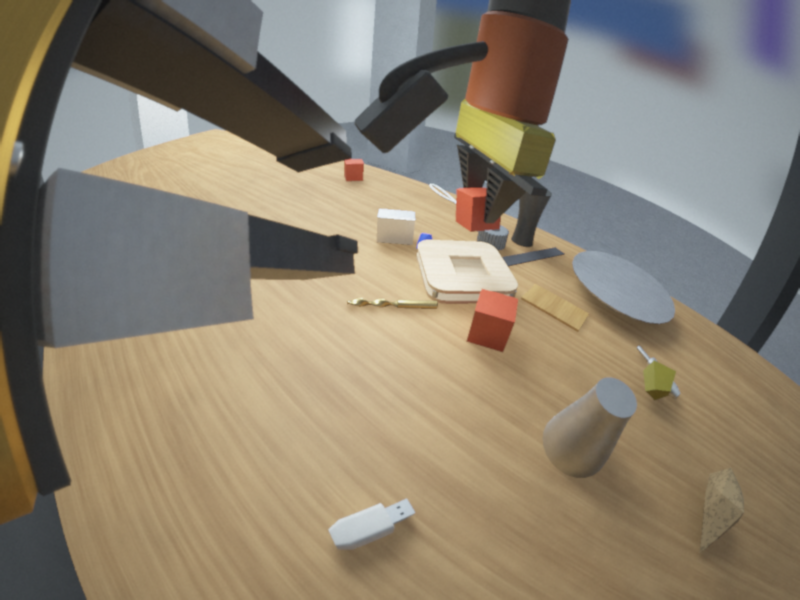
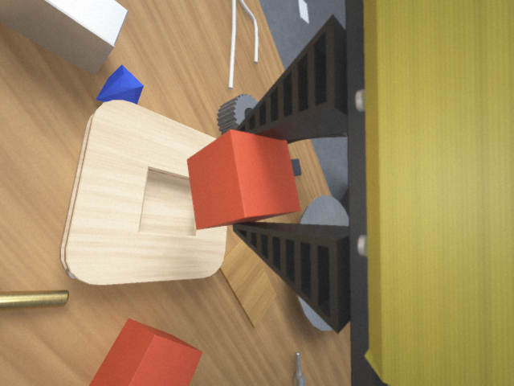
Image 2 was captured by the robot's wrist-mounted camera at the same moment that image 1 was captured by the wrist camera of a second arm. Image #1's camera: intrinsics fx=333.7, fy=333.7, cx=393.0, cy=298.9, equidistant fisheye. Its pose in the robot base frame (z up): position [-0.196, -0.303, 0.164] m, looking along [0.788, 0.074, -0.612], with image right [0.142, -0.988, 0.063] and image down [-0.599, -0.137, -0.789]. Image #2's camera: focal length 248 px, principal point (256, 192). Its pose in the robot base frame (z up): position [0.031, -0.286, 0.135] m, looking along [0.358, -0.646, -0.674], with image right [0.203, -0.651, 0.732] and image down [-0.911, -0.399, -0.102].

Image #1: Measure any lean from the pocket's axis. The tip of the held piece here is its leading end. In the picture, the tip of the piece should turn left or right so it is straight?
left
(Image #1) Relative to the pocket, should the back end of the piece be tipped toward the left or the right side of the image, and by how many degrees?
Toward the right side, 7 degrees
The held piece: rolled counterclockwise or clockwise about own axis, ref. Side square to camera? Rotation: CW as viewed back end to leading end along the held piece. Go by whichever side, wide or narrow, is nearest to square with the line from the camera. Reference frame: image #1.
Counterclockwise
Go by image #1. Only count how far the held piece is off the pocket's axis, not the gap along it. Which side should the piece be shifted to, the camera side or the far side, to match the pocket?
The camera side, 1.8 mm.
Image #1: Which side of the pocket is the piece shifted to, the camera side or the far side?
The far side, 1.8 mm.
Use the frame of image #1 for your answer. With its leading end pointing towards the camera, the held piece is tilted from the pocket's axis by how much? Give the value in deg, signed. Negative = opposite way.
5
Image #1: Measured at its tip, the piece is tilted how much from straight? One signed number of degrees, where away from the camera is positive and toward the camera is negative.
-5°
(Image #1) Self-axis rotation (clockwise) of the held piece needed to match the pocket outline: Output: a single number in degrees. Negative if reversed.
11
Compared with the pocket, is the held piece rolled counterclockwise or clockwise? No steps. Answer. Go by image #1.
Counterclockwise
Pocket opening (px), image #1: (469, 264)
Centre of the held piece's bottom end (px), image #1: (477, 225)
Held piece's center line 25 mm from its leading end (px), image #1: (479, 196)
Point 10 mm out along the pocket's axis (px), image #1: (471, 255)
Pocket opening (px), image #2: (174, 204)
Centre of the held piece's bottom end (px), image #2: (220, 193)
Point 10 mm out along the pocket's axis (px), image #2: (184, 202)
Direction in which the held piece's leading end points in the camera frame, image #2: [-0.67, 0.23, 0.70]
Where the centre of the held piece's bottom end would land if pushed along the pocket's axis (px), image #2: (174, 200)
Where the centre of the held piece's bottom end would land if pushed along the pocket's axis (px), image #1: (469, 263)
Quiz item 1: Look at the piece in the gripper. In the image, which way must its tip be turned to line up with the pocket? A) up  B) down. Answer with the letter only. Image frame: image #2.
A
